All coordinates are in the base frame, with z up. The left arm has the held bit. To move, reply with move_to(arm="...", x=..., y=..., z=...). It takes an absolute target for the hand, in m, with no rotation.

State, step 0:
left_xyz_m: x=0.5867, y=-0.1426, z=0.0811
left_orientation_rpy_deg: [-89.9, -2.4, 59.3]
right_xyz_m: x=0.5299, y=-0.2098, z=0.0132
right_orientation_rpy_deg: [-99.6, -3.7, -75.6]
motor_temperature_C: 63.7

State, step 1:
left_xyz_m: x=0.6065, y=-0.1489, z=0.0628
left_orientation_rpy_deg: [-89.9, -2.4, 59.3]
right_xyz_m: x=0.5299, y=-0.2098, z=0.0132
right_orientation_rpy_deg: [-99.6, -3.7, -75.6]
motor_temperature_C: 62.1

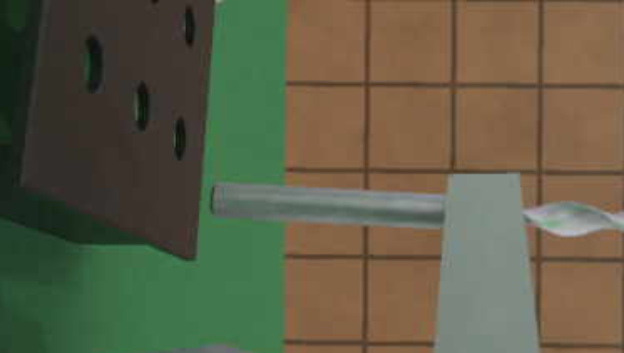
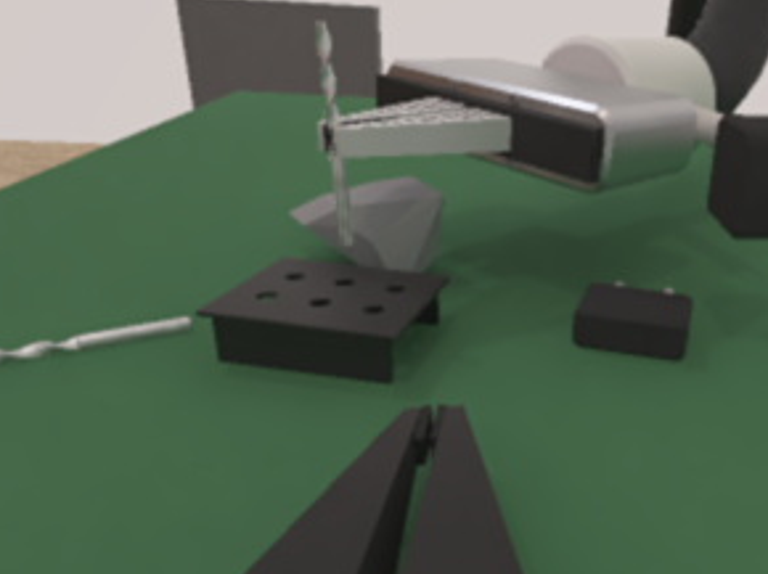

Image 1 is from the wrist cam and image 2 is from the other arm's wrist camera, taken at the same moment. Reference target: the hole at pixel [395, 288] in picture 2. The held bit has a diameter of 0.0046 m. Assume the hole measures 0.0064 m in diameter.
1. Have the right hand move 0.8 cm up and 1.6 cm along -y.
move_to(arm="right", x=0.5299, y=-0.2258, z=0.0212)
